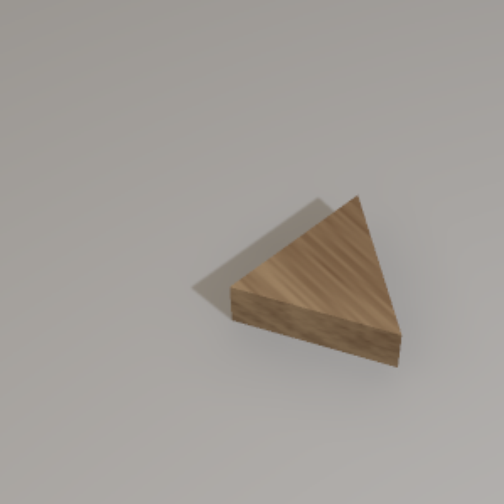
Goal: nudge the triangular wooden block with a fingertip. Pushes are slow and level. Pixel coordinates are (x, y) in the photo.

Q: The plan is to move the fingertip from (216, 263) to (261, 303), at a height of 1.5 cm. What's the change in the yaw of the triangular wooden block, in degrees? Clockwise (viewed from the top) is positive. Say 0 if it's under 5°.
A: -14
